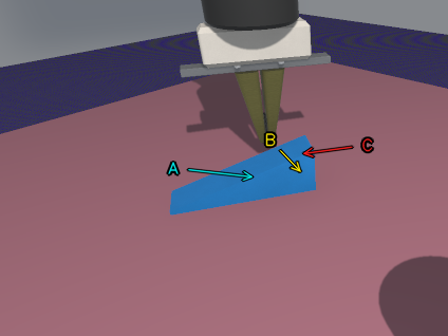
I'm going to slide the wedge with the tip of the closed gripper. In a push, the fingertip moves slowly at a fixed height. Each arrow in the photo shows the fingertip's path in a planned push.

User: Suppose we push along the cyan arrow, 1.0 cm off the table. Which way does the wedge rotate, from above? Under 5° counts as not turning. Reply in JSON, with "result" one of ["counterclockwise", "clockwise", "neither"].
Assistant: {"result": "counterclockwise"}
